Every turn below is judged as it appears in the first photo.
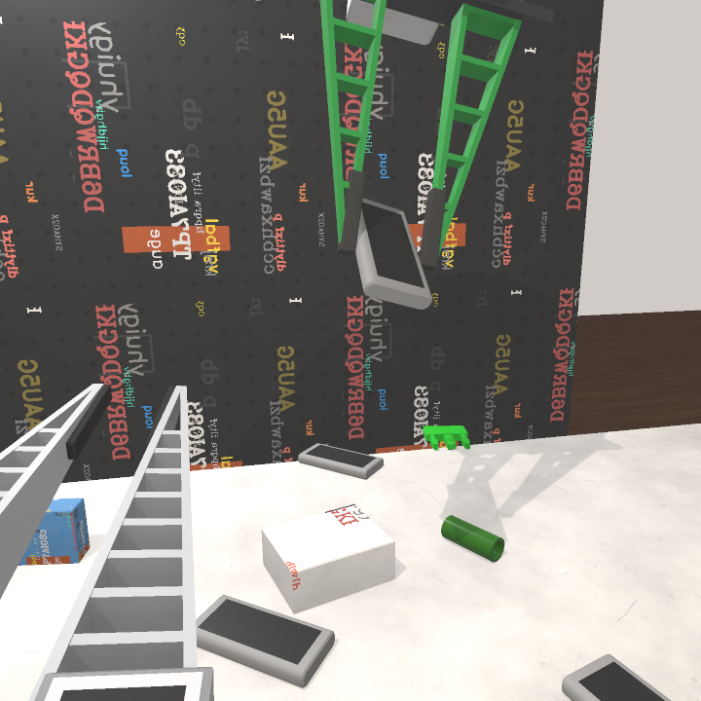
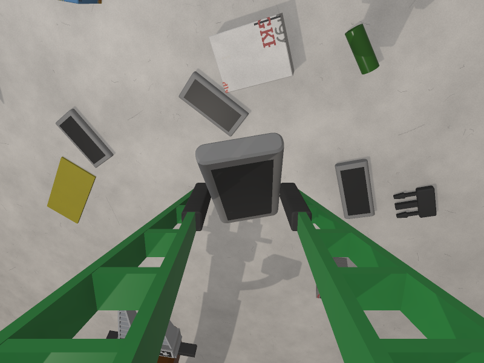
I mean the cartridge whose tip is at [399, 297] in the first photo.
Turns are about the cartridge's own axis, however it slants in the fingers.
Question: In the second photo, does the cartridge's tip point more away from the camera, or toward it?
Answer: away
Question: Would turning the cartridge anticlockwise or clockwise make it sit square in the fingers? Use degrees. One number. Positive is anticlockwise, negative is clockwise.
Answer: 8.8
